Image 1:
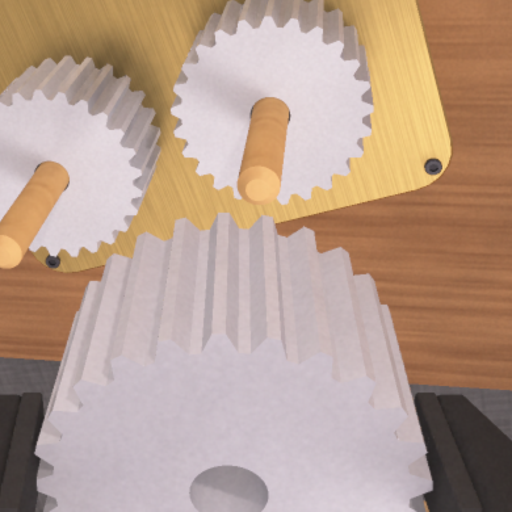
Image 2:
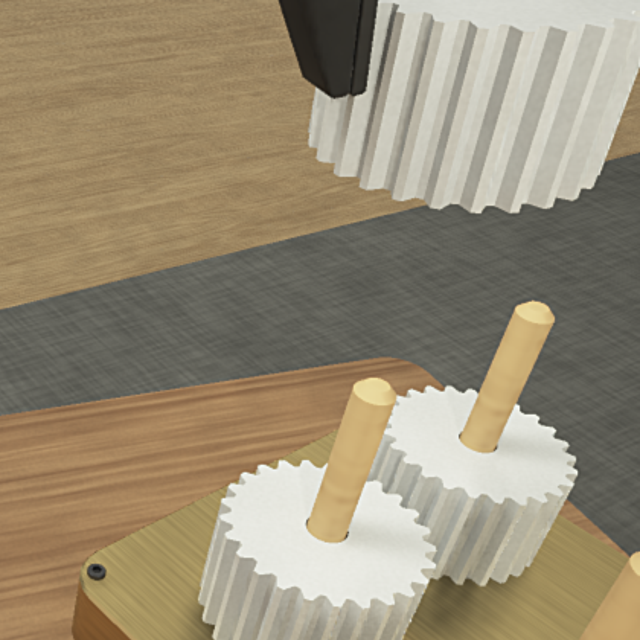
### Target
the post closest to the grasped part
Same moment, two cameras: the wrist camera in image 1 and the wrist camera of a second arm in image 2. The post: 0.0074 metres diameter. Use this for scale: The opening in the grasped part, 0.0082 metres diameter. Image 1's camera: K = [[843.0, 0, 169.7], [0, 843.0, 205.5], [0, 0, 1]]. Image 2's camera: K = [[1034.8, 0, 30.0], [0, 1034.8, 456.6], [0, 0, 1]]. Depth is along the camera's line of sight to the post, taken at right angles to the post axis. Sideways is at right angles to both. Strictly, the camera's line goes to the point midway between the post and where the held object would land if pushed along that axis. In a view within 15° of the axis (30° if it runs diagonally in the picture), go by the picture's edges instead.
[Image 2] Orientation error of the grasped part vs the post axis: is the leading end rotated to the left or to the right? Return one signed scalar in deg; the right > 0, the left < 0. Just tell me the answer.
4

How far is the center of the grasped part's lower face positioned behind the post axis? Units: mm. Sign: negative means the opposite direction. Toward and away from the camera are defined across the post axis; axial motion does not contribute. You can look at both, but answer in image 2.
2.2

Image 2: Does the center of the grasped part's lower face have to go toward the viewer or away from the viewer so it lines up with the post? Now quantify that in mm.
Toward, 2.2 mm

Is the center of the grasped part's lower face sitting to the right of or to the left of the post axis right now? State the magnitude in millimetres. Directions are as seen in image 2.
Left, 1.7 mm

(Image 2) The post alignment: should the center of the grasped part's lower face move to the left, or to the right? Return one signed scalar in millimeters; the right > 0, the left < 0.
1.7

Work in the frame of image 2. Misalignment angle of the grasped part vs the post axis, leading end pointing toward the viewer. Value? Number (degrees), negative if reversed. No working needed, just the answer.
-3
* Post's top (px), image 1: [257, 190]
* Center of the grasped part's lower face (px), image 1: [231, 353]
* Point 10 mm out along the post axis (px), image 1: [253, 218]
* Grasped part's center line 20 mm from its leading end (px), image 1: [229, 469]
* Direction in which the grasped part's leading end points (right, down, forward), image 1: [0.08, -0.47, 0.88]
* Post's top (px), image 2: [377, 384]
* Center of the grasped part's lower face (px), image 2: [449, 147]
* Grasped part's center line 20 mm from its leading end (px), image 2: [486, 6]
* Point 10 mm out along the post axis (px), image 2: [395, 335]
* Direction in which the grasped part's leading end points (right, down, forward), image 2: [0.01, 0.76, 0.65]
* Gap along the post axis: 40.9 mm
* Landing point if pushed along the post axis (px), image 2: [370, 375]
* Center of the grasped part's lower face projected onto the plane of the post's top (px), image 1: [255, 204]
